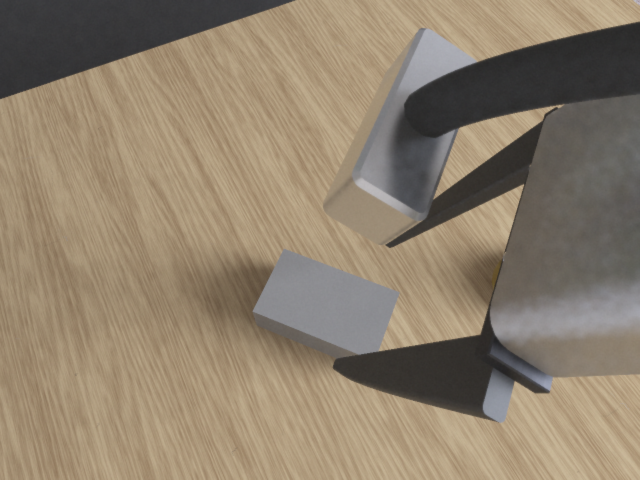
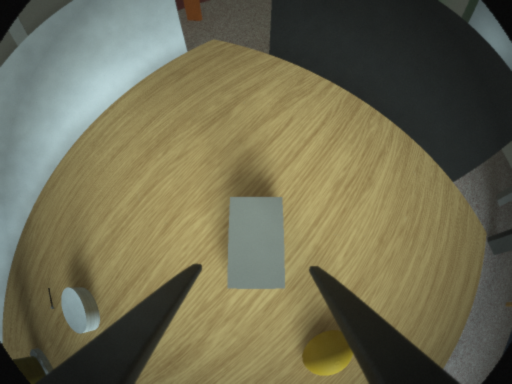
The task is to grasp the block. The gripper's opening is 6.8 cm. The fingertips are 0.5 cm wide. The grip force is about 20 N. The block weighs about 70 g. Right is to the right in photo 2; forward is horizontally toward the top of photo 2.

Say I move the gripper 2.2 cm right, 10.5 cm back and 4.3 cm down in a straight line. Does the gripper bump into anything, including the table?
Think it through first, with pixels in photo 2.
Path of the gripper's tip: (255, 270) to (279, 371)
Height above the table: 4.9 cm to 0.6 cm
After 8.5 cm, a finger hits the dome at (321, 352).
Answer: Yes
